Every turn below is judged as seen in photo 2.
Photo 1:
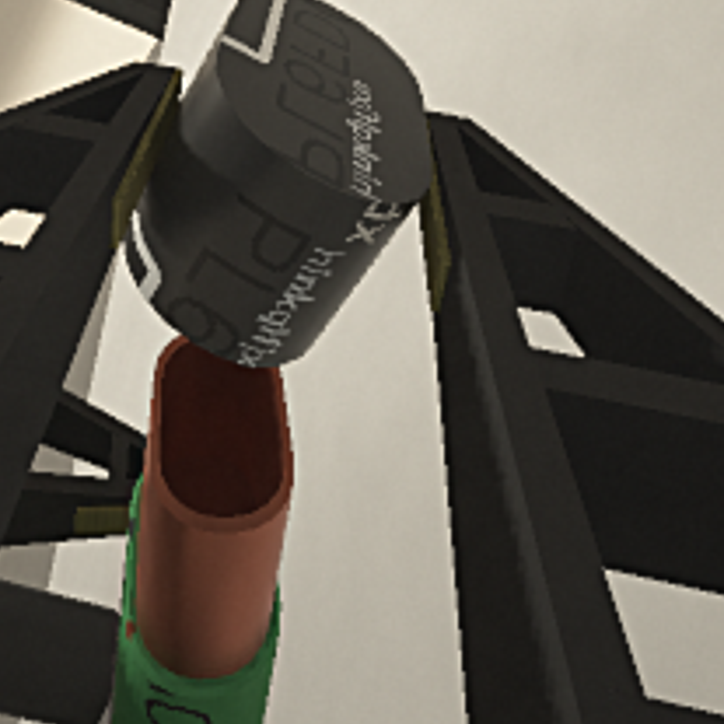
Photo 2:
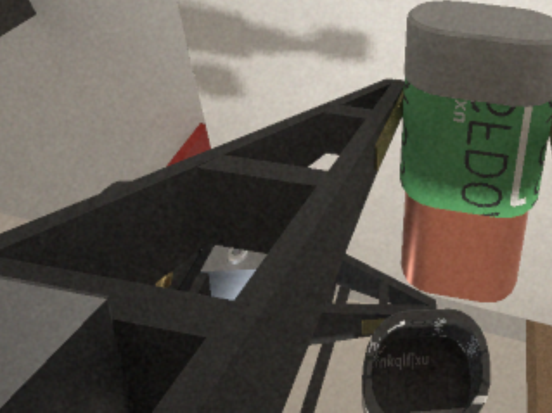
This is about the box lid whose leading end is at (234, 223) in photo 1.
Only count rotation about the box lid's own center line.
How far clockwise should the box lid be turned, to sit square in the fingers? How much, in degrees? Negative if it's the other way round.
0

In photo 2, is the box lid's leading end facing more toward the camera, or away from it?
Toward
